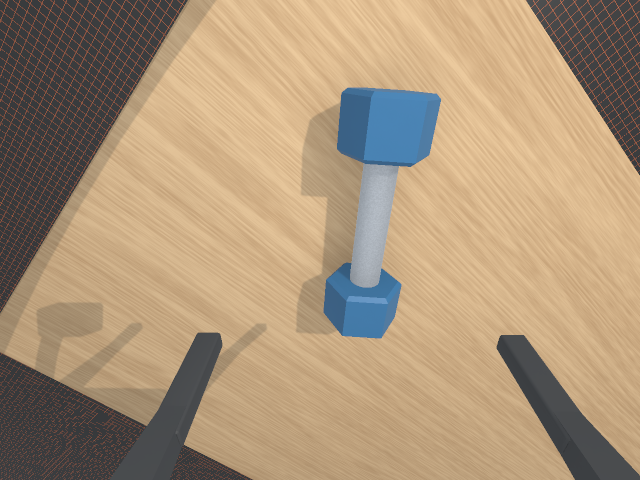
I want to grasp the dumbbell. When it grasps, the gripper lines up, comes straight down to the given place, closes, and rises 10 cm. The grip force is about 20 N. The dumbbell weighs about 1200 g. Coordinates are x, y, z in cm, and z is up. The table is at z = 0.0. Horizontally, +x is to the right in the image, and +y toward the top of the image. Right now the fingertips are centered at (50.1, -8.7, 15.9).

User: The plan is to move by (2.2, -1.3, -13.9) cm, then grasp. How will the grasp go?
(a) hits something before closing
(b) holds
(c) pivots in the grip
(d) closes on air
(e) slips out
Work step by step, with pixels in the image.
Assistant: Open fingertips: (305, 221) and (439, 220)
Their height above the table: 2.0 cm
Way in: clear.
The fingers overlap it by 1.9 cm from their tips.
Width at the pads: 2.4 cm
Once gripped, the pads press on it about 5° from head-on.
Weight: about 1200 g
Center of mass: (372, 223), 0.2 cm horizontally from the middle of where it's gripped
The pads can hold that.
Answer: b

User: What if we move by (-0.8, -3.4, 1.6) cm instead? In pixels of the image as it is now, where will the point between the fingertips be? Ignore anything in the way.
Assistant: (335, 438)

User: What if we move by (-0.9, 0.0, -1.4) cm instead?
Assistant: (333, 315)
